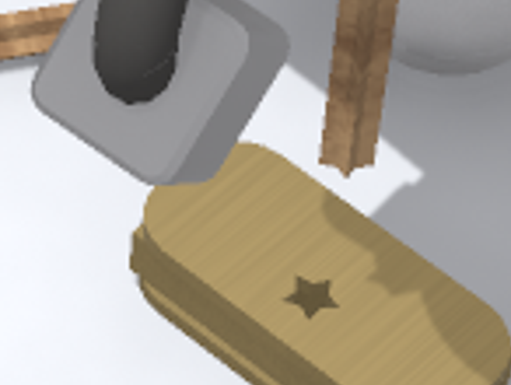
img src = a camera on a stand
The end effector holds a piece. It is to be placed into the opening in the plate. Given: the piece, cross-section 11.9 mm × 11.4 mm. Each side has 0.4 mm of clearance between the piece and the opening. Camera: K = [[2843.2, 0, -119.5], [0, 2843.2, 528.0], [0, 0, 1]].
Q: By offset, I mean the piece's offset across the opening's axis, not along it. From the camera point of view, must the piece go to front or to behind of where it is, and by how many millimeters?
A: To front, 3.9 mm
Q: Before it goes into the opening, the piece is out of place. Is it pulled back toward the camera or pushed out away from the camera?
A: Pushed out
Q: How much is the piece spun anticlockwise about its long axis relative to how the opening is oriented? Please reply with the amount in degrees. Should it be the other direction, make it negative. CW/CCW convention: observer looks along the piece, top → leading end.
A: 4.8
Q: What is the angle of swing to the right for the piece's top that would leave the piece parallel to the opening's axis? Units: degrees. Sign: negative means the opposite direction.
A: 1.5
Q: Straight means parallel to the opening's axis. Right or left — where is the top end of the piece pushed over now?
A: It is pushed over to the left.
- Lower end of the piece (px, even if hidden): (345, 160)
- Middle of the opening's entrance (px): (311, 296)
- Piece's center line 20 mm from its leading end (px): (354, 98)
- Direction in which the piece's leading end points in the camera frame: [0.04, 0.56, 0.83]
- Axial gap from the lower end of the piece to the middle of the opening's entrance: 44.8 mm
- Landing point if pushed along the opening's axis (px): (323, 285)
